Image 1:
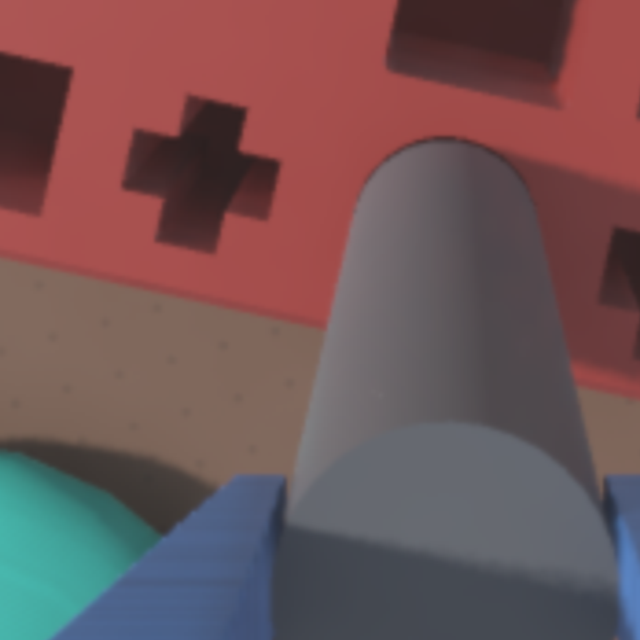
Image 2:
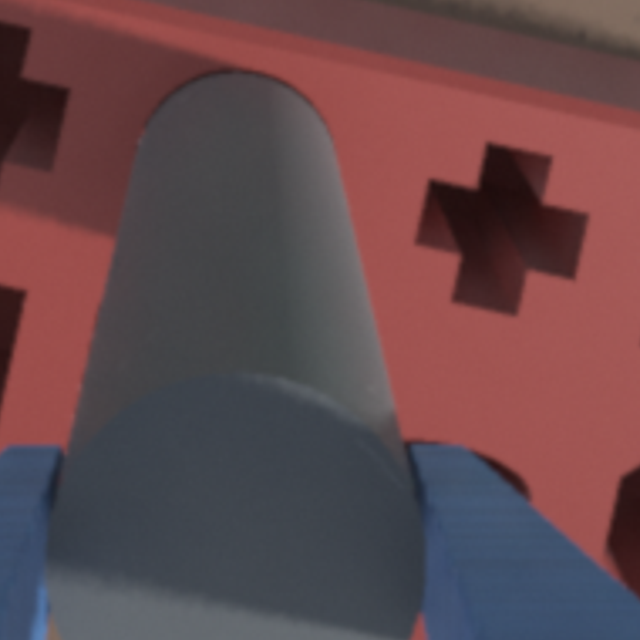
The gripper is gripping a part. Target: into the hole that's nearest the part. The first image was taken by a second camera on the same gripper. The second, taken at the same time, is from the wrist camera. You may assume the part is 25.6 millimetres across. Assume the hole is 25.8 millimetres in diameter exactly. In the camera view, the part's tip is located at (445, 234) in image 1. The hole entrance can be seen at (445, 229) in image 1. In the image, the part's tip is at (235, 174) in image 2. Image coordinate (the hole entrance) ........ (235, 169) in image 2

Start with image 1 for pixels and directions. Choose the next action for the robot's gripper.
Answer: It's lined up and straight, so slide it straight in.
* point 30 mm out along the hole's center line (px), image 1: (445, 302)
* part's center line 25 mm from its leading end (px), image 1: (445, 294)
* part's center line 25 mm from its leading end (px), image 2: (235, 239)
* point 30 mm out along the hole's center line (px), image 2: (235, 247)
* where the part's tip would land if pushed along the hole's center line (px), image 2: (235, 169)
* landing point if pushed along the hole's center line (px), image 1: (445, 229)
